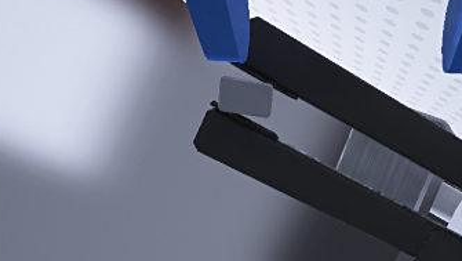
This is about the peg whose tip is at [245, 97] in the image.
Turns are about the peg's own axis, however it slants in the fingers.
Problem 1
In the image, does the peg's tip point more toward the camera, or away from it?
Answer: Toward

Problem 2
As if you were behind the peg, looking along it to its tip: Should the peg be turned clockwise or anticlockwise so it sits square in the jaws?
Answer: Anticlockwise

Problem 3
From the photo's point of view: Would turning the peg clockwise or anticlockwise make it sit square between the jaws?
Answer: Clockwise

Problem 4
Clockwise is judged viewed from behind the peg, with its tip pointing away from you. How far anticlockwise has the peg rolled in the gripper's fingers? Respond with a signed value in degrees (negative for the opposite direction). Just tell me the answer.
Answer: -19.3
